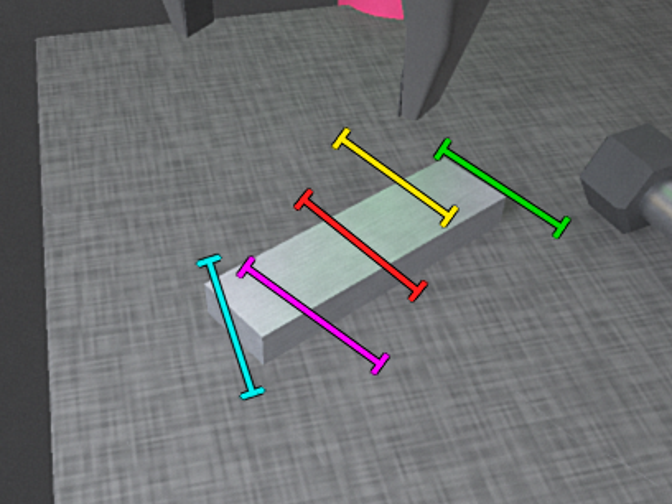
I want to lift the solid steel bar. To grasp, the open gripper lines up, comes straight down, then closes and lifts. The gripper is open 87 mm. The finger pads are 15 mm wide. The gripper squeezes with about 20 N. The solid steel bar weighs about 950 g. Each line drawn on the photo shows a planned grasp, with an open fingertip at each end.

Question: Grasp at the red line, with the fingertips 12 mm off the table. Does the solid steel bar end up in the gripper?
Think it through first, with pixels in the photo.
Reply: Open fingertips: (303, 199) and (417, 291)
Way in: clear.
The fingers overlap it by 7 mm from their tips.
Width at the pads: 42 mm
Once gripped, the pads press on it head-on.
Weight: about 950 g
Center of mass: (362, 252), 1 mm horizontally from the middle of where it's gripped
The pads can hold that.
Answer: Yes
